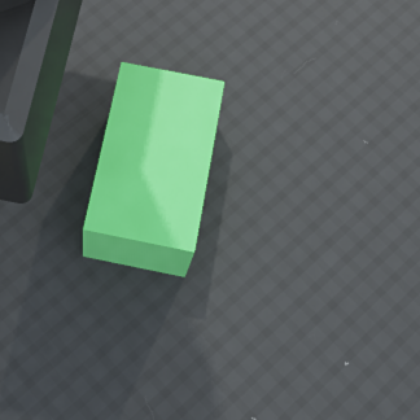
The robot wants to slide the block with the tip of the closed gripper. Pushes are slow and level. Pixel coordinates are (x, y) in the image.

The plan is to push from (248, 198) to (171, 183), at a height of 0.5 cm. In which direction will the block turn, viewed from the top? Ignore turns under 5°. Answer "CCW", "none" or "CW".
none
